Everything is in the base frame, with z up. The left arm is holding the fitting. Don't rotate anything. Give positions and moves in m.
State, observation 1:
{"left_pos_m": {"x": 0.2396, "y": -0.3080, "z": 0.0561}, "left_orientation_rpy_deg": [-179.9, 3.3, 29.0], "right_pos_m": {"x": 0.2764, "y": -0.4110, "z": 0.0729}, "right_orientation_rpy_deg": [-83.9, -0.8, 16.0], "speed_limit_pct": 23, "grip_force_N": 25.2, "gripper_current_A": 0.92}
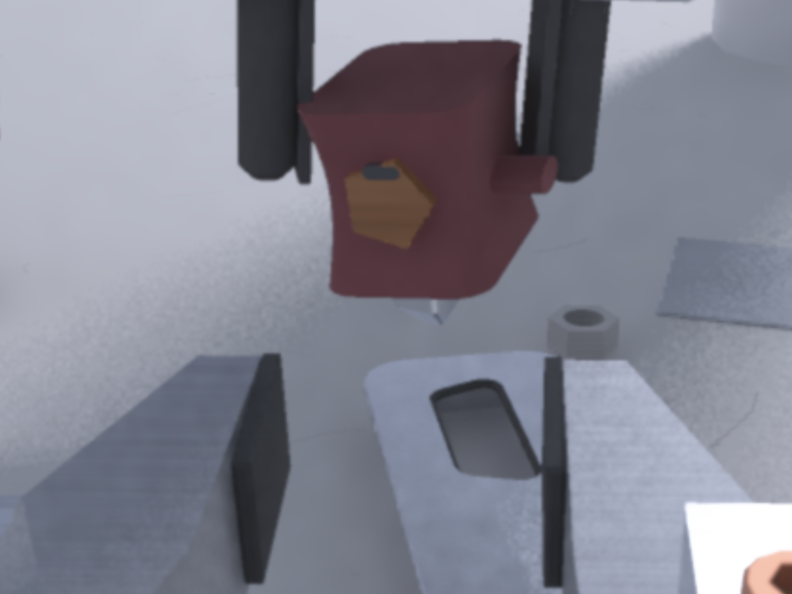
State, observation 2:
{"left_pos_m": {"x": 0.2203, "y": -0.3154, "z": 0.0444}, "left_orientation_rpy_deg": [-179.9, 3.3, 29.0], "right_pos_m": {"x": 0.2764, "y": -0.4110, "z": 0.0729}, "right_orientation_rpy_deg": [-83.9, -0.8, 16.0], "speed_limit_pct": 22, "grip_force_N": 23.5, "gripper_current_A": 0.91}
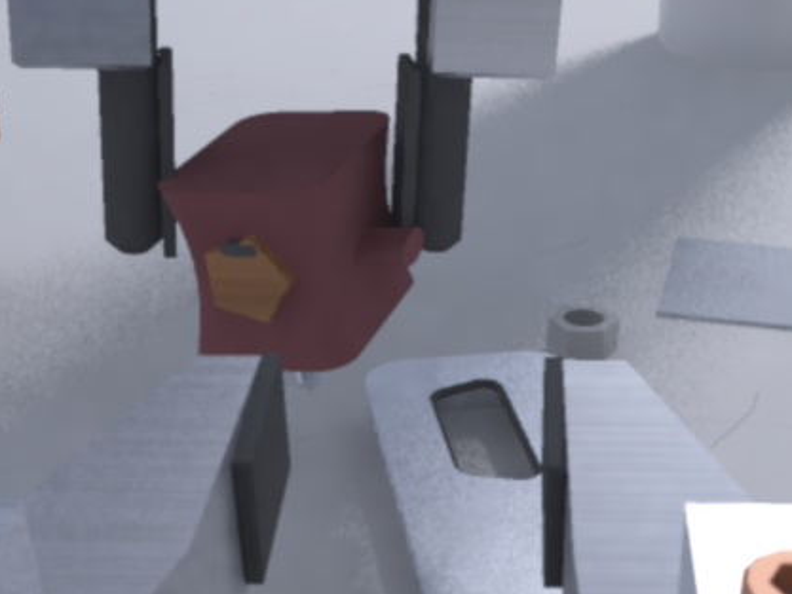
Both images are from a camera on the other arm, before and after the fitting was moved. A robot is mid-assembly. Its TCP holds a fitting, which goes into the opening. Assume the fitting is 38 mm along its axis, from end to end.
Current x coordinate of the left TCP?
0.2203
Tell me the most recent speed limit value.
22%
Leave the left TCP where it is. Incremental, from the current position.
{"x": 0.0000, "y": 0.0000, "z": 0.0000}
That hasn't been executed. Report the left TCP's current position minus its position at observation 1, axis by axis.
{"x": -0.0193, "y": -0.0074, "z": -0.0117}
